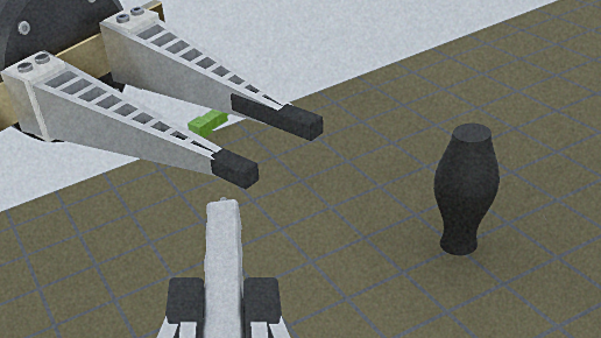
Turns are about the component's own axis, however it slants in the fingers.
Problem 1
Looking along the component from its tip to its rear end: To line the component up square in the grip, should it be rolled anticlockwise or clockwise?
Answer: anticlockwise
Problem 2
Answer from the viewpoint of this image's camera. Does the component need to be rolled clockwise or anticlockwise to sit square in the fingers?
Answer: clockwise
